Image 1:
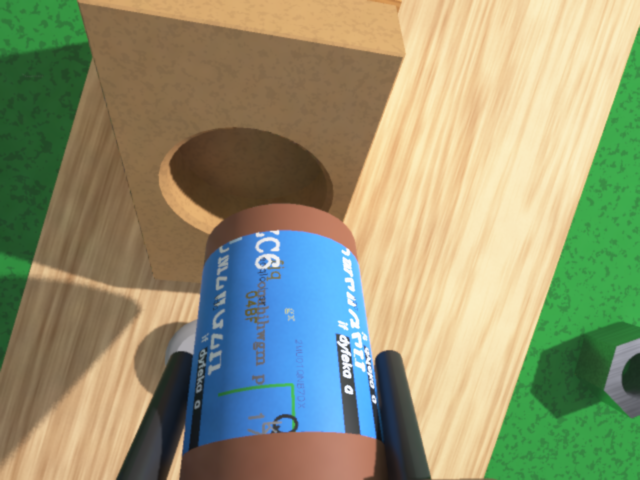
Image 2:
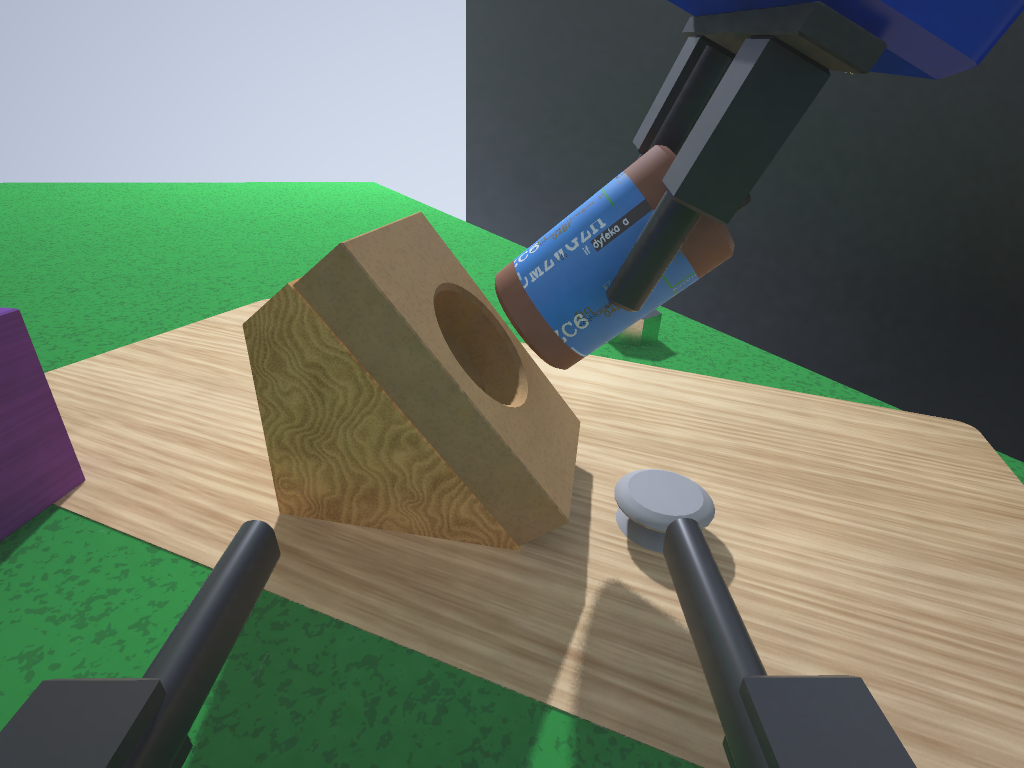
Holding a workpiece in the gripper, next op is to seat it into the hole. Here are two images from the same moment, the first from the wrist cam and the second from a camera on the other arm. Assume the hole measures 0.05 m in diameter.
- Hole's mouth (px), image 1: (248, 194)
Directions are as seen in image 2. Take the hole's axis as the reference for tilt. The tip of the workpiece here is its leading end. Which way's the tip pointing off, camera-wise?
Toward the camera.
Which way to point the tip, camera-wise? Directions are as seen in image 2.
Away from the camera.
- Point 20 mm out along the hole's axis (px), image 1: (241, 247)
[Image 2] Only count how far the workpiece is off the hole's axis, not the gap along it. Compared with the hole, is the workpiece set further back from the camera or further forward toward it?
Further back
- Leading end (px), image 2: (529, 323)
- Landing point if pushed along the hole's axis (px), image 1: (284, 209)
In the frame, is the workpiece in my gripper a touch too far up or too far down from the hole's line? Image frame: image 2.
down
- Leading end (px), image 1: (281, 247)
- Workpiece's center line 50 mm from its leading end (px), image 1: (284, 416)
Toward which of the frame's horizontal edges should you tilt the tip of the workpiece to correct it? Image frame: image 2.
Toward the top edge
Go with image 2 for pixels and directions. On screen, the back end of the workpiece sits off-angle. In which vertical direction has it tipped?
Up
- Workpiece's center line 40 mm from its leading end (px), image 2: (616, 259)
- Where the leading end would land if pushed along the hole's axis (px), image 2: (499, 343)
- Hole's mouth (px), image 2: (484, 343)
